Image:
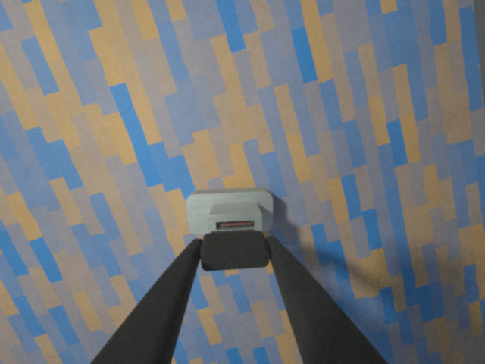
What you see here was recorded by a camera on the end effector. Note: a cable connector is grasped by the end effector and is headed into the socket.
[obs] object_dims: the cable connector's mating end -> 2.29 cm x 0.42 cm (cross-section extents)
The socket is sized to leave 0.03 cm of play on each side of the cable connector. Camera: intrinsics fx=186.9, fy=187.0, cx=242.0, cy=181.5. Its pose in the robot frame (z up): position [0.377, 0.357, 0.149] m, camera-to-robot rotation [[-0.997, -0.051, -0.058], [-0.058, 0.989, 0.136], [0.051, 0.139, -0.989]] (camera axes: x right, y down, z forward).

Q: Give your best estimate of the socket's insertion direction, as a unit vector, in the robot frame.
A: [0.00, 0.00, -1.00]

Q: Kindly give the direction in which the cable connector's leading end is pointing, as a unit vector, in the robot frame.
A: [0.05, -0.02, -1.00]

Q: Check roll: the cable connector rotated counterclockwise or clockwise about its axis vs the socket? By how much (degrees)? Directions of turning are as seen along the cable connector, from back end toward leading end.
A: clockwise, 1 degree

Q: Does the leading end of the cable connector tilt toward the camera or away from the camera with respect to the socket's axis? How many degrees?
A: toward, 1 degree
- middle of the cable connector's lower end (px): (233, 233)
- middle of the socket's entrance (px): (235, 224)
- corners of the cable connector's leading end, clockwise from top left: (210, 230), (254, 228), (254, 236), (211, 238)
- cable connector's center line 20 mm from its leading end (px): (235, 254)
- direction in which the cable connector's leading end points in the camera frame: [-0.10, -0.16, 0.98]
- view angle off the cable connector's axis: 25 degrees
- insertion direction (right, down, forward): [-0.05, -0.14, 0.99]
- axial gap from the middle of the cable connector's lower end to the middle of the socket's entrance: 12.9 mm
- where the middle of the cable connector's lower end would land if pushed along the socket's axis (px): (233, 224)
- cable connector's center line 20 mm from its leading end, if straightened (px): (233, 253)
